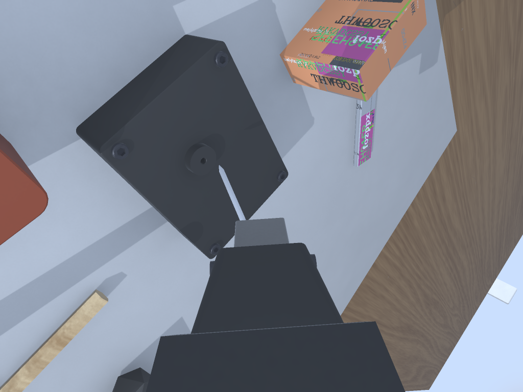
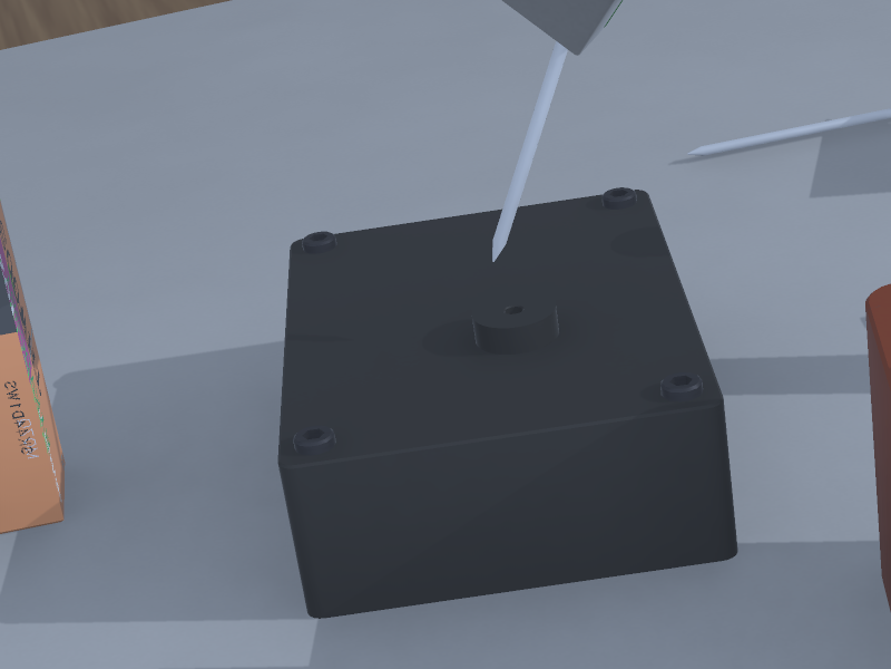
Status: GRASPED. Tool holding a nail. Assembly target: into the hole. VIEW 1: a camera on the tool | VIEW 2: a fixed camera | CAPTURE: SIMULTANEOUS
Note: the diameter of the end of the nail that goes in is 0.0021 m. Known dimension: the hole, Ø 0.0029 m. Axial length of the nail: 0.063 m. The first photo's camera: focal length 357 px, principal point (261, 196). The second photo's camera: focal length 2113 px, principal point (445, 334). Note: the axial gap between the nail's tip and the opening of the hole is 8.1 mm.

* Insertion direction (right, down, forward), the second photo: [0.14, 0.90, 0.42]
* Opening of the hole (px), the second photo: (513, 309)
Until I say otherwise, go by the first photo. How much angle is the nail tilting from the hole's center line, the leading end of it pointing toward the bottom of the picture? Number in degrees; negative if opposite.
-27
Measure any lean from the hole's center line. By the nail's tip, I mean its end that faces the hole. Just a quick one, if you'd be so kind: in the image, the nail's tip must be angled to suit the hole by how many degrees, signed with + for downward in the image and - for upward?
+27°
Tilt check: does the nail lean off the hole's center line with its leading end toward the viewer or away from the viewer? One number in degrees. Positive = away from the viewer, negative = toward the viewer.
0
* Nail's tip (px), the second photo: (493, 261)
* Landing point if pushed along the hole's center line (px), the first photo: (208, 159)
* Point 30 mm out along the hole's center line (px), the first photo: (248, 187)
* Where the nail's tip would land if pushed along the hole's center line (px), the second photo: (499, 309)
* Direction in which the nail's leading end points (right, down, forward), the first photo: [-0.37, -0.73, 0.57]
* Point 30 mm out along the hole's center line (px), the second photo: (488, 127)
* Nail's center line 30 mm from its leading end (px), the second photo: (552, 75)
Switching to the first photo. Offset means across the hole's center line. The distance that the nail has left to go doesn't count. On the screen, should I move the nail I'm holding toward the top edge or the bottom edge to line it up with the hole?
bottom
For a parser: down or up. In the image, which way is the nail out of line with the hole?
up
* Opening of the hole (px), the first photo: (203, 161)
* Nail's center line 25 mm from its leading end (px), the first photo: (239, 211)
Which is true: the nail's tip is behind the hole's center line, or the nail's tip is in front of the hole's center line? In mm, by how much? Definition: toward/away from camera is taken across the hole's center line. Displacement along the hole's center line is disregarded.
Behind, 1.6 mm
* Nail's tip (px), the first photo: (219, 165)
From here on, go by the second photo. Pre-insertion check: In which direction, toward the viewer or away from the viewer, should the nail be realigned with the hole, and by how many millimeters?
Toward the viewer, 0.9 mm
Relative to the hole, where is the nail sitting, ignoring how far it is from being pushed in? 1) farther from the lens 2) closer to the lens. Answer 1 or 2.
1
